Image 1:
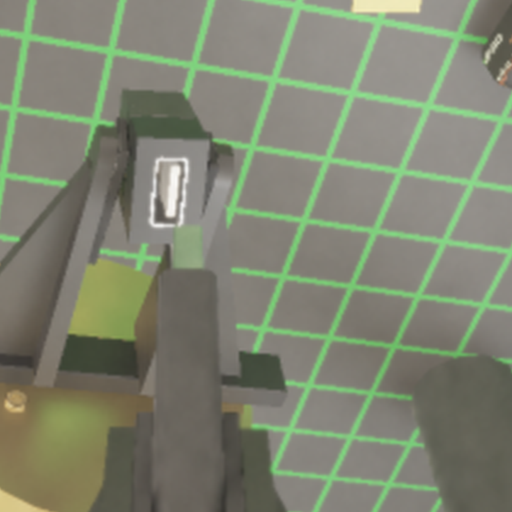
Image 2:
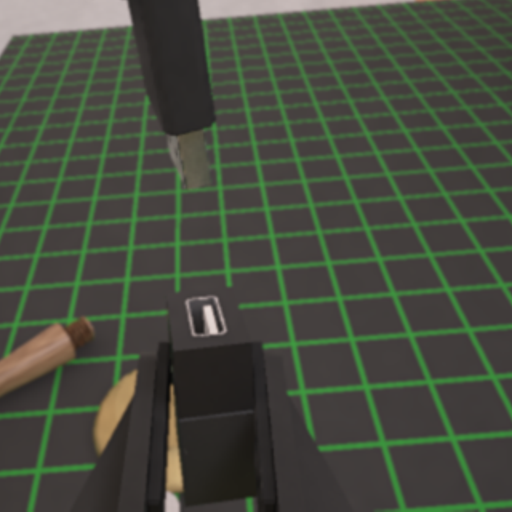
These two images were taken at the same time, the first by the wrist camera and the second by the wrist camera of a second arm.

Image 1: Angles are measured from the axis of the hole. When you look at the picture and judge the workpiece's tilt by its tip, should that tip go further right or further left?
The tip should go further left.
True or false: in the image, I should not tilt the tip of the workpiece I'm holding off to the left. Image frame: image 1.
False
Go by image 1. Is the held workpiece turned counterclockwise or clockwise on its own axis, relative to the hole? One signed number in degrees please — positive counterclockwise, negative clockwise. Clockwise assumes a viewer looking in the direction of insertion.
7.0
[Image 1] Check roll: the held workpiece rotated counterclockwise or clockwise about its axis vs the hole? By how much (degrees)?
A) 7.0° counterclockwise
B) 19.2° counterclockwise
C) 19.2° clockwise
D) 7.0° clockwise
A
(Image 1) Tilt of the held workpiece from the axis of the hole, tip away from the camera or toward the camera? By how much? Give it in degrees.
Toward, 13.0°
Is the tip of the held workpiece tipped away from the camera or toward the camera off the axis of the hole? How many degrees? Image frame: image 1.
Toward, 13.0°
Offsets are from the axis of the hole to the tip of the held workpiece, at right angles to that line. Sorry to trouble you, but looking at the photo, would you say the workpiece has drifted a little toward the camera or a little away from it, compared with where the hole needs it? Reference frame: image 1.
toward
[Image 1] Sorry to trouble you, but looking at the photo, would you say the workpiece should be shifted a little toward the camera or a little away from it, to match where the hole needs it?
away
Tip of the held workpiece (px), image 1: (187, 254)
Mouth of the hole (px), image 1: (168, 192)
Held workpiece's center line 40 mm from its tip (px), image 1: (188, 474)
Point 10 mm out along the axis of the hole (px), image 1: (176, 214)
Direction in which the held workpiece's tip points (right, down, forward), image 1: [0.02, -0.58, 0.82]
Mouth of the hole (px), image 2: (205, 315)
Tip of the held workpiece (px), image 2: (190, 168)
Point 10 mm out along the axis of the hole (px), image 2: (202, 264)
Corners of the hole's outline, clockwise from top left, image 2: (187, 300), (214, 297), (225, 332), (194, 335)
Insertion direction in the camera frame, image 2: [0.05, 0.97, 0.24]
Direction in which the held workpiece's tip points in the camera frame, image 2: [0.13, 0.84, 0.52]
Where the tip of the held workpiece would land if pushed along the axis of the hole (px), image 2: (199, 314)
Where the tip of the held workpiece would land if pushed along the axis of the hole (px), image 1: (163, 188)
